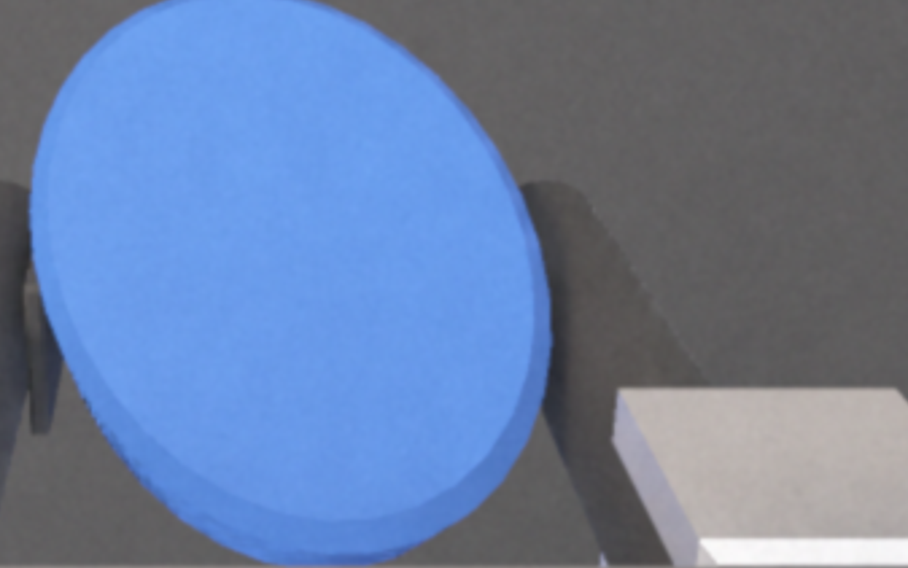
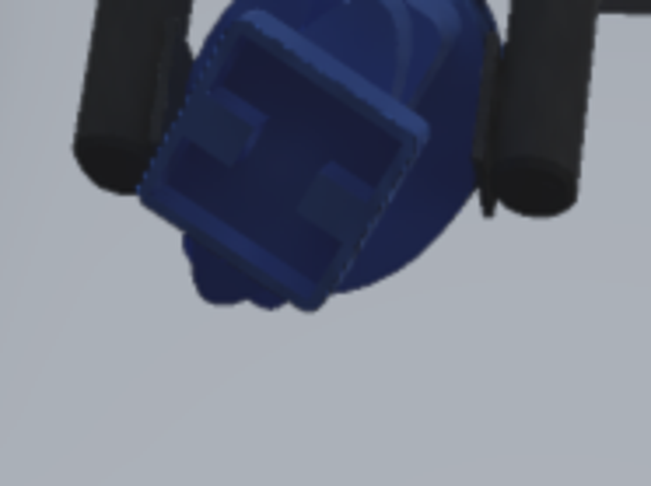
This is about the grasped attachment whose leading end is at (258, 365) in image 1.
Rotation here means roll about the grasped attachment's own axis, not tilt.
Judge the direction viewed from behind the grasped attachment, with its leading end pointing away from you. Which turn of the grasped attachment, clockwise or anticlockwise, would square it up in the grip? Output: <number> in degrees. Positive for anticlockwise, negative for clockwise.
-31.2

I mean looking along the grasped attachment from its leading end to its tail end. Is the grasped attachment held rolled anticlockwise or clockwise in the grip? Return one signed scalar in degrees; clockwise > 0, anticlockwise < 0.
+31.2

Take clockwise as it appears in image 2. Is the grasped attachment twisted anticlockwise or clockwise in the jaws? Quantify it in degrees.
31.2 degrees clockwise

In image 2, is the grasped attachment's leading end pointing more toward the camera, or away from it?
toward
